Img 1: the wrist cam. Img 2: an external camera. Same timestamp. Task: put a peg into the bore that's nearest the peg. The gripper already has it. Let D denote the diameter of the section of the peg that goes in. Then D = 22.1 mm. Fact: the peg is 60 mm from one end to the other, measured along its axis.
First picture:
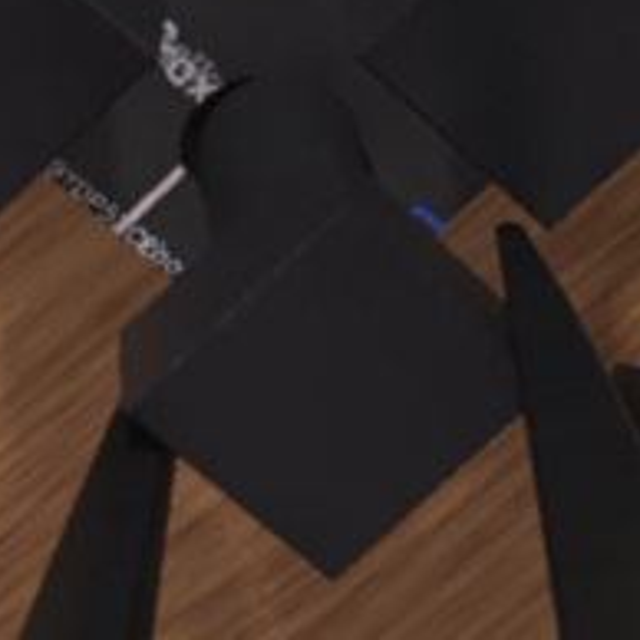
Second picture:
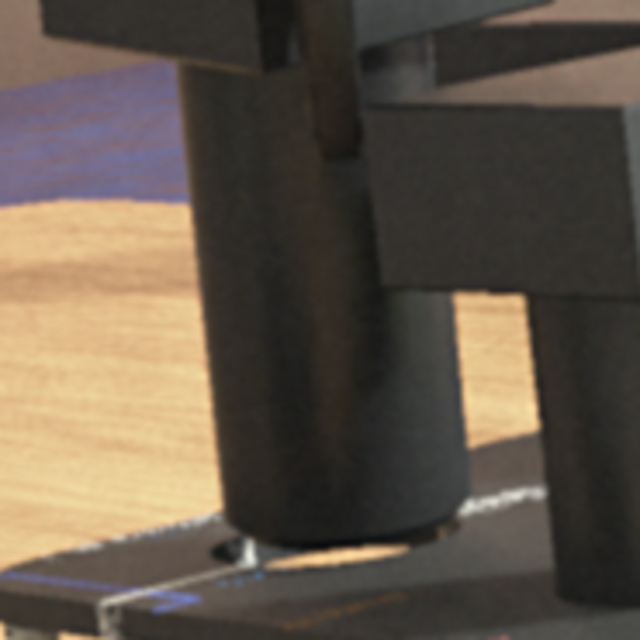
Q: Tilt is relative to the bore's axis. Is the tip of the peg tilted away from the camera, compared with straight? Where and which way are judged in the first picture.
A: Yes
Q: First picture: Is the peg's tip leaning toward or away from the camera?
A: It's leaning away from the camera.
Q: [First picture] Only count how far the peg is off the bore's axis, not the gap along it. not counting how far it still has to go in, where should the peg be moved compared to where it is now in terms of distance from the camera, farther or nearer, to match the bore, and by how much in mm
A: farther, 1.8 mm
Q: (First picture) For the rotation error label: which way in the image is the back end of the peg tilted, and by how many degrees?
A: Right, 6°
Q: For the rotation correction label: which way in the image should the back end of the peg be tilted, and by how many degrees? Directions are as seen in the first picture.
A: Left, 6°
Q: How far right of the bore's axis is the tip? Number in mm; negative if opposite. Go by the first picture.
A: 2.4
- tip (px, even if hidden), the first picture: (278, 145)
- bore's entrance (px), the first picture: (261, 150)
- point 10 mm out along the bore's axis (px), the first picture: (261, 185)
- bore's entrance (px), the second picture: (334, 538)
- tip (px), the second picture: (349, 519)
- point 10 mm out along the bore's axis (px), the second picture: (321, 427)
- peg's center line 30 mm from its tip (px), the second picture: (315, 187)
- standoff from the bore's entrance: 2.0 mm
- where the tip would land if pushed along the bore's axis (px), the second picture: (351, 542)
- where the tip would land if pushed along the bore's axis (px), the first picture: (278, 138)
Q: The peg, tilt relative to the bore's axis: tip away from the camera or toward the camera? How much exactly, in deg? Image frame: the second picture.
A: away, 6 degrees
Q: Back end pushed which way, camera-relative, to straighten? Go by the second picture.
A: Away from the camera.
